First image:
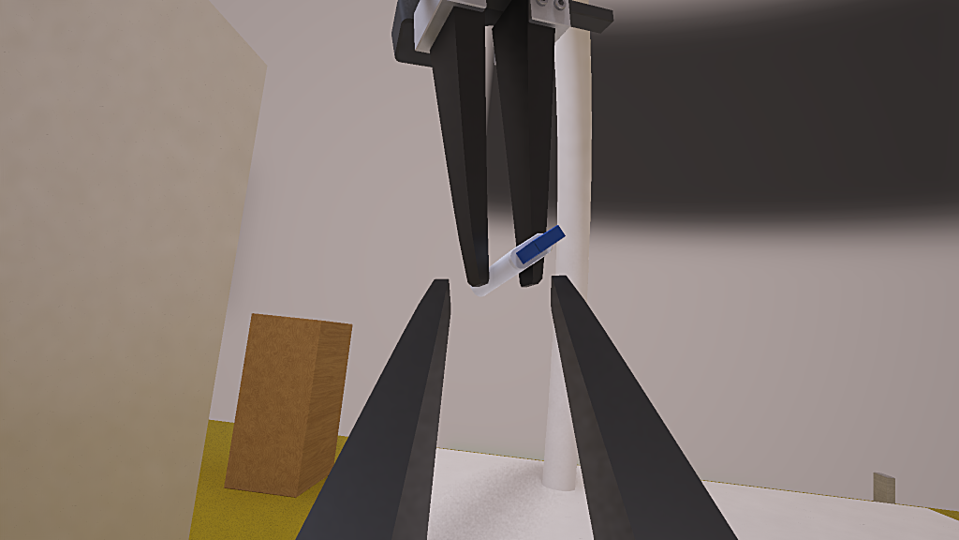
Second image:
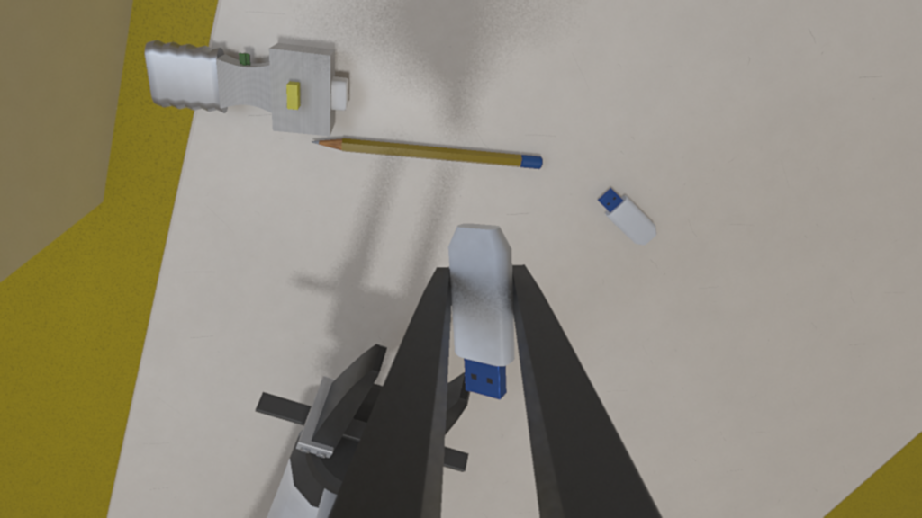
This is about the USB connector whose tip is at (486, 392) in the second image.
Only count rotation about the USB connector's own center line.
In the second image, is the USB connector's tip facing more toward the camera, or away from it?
away

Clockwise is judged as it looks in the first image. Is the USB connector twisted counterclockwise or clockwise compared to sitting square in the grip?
counterclockwise

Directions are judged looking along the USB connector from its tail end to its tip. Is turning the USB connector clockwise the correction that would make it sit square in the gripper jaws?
no

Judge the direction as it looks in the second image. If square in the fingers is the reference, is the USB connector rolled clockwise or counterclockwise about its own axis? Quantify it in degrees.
clockwise, 30°
